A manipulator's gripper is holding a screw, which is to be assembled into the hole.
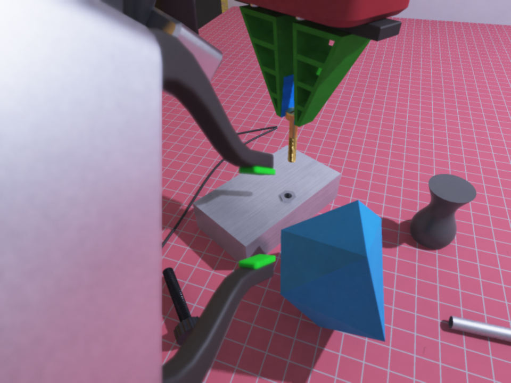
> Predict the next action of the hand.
Shift the screw 1.4 mm left and 1.4 mm to the near side. Then slide it straight in.
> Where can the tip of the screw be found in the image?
[291, 160]
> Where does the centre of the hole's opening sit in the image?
[288, 195]
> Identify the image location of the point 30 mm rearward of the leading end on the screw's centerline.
[293, 124]
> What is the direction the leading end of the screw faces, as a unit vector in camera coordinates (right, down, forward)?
[0.03, 0.74, 0.67]
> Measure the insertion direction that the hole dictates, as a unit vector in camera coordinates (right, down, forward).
[0.03, 0.74, 0.67]
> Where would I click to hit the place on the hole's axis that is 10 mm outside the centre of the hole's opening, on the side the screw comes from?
[288, 186]
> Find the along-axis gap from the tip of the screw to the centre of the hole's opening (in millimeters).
34.1 mm
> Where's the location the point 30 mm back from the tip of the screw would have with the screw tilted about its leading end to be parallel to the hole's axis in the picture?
[293, 124]
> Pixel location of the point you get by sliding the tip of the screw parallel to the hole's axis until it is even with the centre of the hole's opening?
[289, 194]
